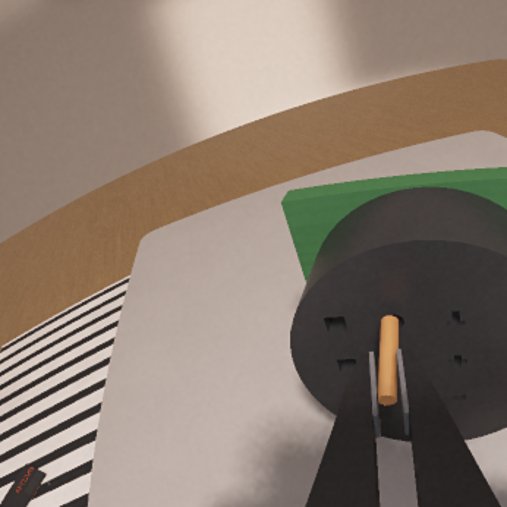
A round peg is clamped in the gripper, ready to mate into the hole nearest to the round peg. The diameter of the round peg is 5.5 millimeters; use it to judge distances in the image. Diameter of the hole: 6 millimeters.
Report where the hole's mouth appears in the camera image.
[394, 321]
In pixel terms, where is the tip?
[389, 321]
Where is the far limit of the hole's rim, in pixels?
[394, 328]
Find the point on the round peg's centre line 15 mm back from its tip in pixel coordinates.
[388, 361]
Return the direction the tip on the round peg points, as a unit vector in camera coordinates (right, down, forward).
[0.09, -0.78, 0.61]
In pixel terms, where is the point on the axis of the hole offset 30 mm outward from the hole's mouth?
[387, 394]
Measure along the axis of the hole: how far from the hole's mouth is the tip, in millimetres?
4.0 mm
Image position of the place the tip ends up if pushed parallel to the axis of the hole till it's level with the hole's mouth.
[390, 313]
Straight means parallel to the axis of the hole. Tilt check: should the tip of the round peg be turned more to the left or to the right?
right
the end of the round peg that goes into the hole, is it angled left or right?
left
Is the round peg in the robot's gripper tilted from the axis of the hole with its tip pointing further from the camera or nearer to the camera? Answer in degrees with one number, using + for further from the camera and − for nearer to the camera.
-10
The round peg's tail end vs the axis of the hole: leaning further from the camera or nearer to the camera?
Further
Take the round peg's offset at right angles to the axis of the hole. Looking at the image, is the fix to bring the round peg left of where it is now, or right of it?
The fix is to bring it right.
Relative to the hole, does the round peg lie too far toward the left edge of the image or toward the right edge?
It lies too far toward the left edge.
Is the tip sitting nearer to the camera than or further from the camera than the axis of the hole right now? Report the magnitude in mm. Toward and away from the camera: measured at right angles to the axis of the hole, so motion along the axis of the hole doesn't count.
3.4 mm nearer
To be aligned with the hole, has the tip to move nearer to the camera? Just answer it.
No
